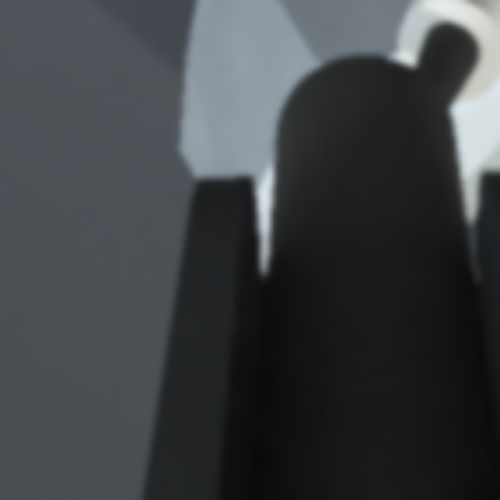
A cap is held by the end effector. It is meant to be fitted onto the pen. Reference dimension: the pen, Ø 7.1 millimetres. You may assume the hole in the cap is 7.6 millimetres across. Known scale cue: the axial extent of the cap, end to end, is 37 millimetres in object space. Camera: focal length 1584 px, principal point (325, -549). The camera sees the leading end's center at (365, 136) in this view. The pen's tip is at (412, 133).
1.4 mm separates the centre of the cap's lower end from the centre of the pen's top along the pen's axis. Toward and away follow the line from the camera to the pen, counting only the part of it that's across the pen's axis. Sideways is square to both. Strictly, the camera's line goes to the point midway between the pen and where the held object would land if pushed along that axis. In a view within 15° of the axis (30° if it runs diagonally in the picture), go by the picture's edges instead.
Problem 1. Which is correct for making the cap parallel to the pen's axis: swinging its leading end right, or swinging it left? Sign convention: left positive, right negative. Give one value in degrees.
-15
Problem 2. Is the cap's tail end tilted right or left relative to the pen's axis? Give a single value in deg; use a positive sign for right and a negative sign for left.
+15
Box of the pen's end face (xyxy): [393, 114, 431, 152]
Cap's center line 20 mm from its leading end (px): (373, 410)
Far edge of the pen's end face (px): (404, 149)
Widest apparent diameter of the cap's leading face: 181 px
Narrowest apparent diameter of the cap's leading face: 168 px
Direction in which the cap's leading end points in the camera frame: [0.01, -0.13, 0.99]
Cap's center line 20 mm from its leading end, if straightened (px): (235, 387)
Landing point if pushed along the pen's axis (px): (372, 122)
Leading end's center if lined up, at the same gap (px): (405, 147)
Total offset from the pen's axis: 2.2 mm
